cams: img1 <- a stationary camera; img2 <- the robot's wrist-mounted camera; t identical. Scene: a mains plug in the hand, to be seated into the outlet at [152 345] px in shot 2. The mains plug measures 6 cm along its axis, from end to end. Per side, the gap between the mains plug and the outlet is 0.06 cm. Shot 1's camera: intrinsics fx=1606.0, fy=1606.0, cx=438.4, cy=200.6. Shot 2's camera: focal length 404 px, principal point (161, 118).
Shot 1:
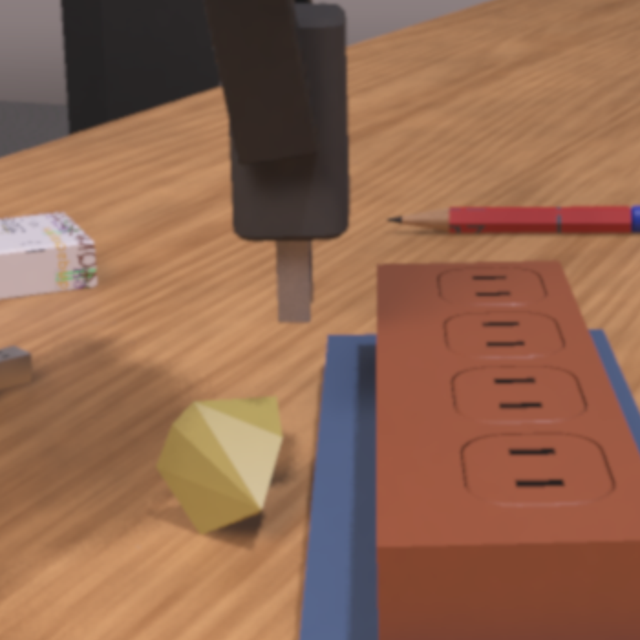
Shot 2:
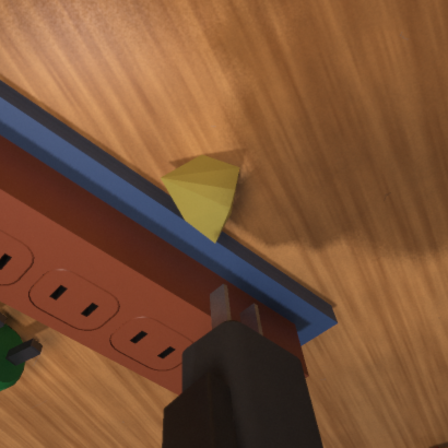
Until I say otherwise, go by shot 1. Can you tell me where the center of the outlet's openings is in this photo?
(503, 333)

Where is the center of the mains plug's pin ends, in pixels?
(296, 312)

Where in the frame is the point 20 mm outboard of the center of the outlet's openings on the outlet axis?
(503, 237)

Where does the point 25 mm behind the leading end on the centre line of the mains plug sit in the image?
(292, 190)

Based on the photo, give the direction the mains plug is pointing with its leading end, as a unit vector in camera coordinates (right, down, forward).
[0.01, 0.97, 0.23]

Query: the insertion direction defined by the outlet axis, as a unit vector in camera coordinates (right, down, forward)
[0.01, 0.97, 0.23]

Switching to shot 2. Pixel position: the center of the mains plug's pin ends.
(233, 298)

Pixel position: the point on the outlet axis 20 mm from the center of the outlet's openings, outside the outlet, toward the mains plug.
(148, 405)

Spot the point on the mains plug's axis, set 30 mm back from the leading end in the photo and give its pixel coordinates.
(246, 403)

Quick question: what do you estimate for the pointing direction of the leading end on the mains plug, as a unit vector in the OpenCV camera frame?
[0.05, -0.45, 0.89]

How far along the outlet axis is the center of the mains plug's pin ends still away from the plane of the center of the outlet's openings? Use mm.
5 mm

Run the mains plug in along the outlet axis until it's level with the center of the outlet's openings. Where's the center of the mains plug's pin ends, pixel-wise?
(231, 284)

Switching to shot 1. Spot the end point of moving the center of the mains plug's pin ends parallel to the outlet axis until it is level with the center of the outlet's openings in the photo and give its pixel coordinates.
(297, 338)

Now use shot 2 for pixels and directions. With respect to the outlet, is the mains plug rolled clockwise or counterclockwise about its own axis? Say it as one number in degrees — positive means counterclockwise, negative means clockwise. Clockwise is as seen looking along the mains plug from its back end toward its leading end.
0

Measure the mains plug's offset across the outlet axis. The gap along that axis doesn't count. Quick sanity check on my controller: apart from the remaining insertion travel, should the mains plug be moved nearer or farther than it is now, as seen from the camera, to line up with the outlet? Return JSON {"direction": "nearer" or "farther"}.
{"direction": "farther"}

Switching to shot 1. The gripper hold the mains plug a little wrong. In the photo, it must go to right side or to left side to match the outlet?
Right side

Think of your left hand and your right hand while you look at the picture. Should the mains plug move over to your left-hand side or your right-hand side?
It should move over to the right-hand side.
